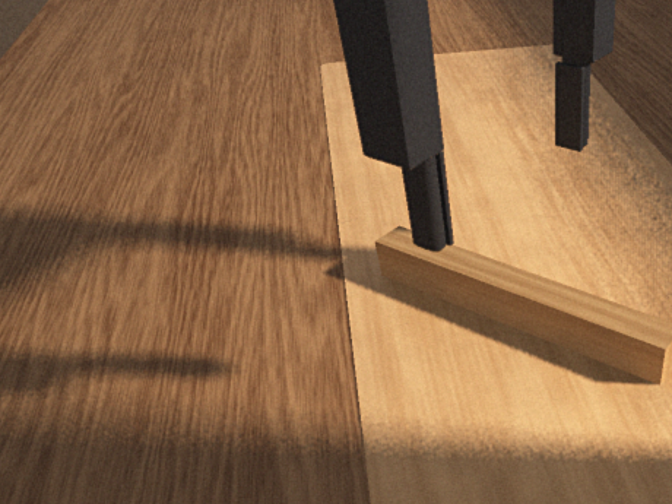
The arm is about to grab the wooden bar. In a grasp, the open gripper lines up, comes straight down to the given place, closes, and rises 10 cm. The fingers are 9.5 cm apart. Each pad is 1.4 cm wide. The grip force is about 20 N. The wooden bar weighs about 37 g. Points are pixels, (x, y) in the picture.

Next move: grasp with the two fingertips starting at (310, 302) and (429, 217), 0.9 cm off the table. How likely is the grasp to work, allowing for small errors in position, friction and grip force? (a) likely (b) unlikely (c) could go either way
c
